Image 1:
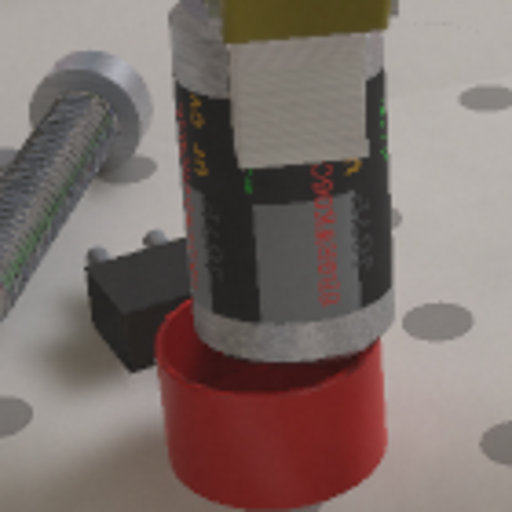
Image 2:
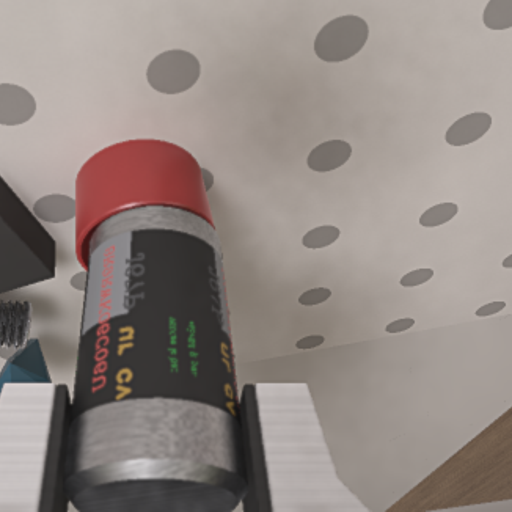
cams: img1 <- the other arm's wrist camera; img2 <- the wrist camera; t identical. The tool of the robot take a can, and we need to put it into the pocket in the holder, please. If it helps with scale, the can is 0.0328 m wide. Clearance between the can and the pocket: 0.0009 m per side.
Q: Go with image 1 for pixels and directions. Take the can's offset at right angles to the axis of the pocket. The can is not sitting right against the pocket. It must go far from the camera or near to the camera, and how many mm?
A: Far from the camera, by 1.7 mm.
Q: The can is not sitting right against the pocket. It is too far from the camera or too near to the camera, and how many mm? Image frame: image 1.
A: Too near to the camera, by 1.7 mm.
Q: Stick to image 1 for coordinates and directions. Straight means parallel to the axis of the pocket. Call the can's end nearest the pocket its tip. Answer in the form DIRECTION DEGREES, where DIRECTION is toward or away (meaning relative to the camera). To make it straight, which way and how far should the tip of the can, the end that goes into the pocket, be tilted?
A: away 7
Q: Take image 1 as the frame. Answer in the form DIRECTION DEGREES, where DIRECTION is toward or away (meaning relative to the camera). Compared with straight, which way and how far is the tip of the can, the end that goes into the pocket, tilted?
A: toward 7
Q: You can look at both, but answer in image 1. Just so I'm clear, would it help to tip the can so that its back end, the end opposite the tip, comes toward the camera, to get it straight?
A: Yes
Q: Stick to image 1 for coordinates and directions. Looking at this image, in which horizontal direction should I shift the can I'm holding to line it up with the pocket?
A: To the left.
